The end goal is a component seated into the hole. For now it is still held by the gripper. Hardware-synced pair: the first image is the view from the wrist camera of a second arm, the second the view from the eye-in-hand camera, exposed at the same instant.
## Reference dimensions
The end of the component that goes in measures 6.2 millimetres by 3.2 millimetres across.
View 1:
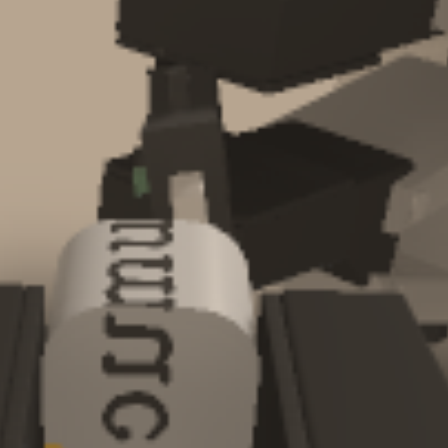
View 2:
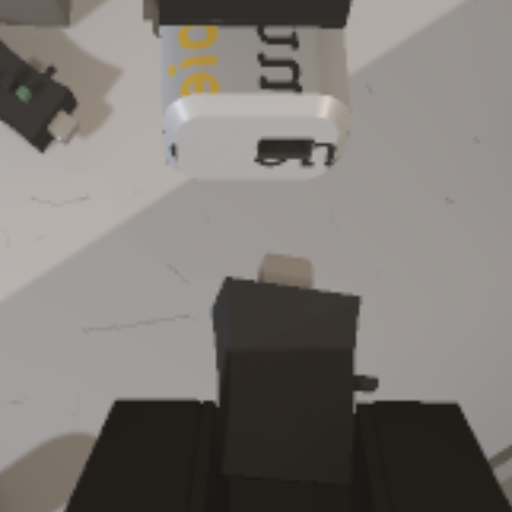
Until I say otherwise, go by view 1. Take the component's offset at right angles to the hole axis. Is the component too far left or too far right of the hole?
right

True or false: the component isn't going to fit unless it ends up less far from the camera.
True

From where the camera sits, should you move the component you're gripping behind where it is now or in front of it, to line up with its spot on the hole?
In front

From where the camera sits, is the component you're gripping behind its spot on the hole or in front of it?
Behind

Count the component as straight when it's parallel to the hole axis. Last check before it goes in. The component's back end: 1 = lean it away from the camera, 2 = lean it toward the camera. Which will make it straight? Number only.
2

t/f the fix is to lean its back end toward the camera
true

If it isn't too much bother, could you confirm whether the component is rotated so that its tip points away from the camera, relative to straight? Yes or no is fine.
No
